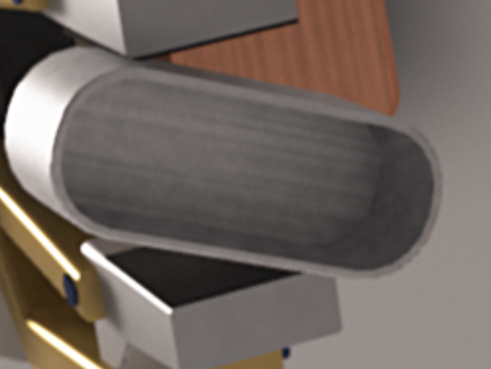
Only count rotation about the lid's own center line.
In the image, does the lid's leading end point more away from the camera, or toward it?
Toward
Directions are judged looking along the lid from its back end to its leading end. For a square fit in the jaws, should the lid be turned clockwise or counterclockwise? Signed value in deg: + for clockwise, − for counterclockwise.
+24
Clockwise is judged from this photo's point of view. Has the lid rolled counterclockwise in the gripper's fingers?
No
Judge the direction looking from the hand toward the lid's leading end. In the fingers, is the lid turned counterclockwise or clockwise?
Counterclockwise
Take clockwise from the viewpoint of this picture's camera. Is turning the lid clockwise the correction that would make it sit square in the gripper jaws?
No
